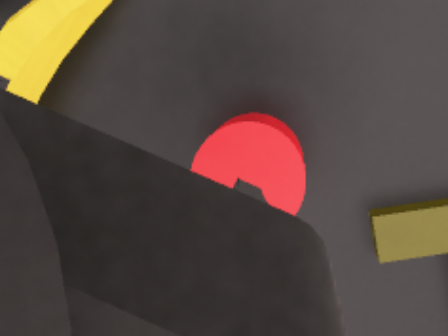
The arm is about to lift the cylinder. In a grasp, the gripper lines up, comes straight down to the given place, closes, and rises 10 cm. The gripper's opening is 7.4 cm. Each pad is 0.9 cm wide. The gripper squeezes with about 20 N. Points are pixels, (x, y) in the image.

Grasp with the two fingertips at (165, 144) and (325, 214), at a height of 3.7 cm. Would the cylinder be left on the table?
Yes
